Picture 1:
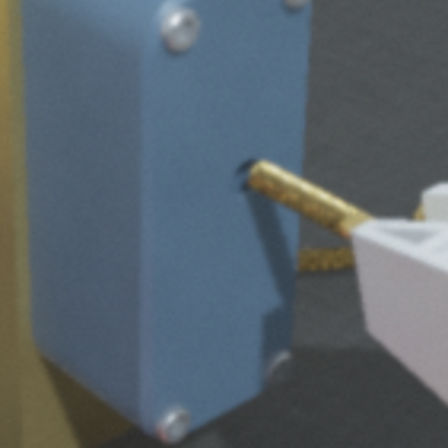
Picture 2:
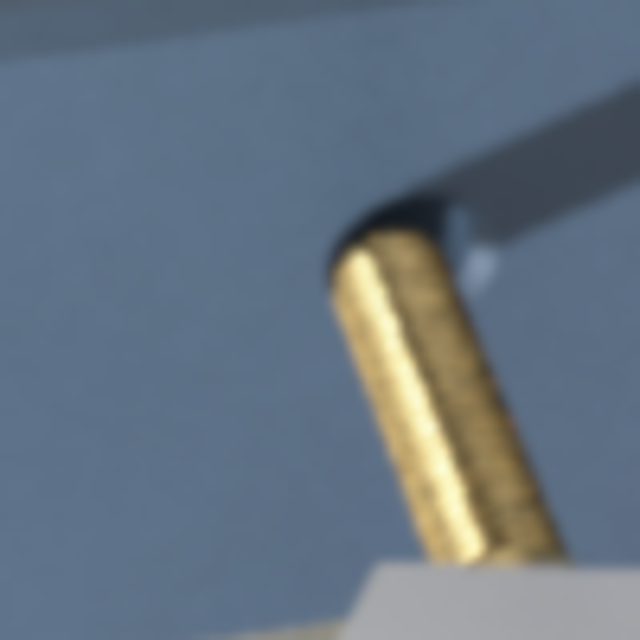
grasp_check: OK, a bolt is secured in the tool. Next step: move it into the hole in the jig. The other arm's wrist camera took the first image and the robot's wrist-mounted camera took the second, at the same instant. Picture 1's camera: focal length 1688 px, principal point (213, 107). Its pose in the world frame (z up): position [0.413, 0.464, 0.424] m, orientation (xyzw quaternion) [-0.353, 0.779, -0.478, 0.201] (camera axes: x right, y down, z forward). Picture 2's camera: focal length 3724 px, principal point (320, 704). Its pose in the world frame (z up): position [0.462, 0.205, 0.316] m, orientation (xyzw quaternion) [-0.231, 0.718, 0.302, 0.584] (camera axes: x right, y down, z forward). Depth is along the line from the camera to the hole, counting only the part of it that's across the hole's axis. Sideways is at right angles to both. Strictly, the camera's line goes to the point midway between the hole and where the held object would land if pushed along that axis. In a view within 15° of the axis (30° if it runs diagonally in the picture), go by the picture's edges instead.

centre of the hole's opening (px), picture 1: (247, 179)
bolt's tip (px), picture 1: (259, 175)
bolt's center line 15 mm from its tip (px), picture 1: (328, 212)
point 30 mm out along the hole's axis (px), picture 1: (384, 257)
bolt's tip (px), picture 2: (390, 279)
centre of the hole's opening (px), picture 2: (412, 261)
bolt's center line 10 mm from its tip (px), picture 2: (449, 429)
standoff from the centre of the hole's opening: 1.9 mm
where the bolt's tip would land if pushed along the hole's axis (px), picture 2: (380, 251)
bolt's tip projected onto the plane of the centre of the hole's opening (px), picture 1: (250, 170)

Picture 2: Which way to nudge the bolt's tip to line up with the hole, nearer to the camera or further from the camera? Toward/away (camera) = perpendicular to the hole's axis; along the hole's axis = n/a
further

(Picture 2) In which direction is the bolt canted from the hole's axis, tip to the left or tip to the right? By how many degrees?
1 deg left

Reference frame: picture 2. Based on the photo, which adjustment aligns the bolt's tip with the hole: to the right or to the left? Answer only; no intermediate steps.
right

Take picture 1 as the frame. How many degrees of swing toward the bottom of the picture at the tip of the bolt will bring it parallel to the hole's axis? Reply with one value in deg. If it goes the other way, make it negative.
-1
